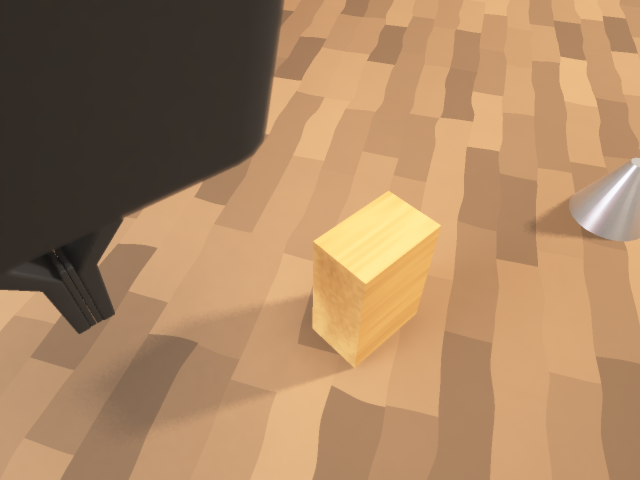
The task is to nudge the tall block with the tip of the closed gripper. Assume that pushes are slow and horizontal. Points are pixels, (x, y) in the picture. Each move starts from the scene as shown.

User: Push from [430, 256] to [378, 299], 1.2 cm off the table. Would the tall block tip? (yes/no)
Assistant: no

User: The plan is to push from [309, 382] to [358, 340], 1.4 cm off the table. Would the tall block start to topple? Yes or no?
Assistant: No

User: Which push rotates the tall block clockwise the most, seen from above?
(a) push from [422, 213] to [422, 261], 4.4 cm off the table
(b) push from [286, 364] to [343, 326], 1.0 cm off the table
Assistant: (a)
